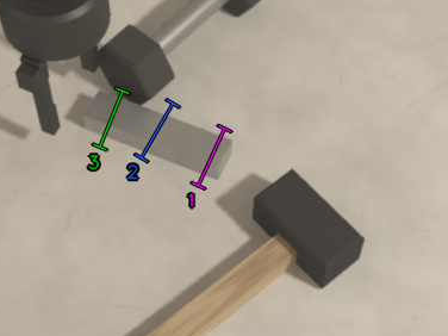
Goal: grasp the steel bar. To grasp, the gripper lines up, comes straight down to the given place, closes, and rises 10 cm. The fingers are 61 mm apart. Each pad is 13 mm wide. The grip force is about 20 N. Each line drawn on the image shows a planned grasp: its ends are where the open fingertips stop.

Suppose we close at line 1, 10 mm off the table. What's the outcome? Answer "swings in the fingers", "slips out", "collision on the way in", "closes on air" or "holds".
swings in the fingers
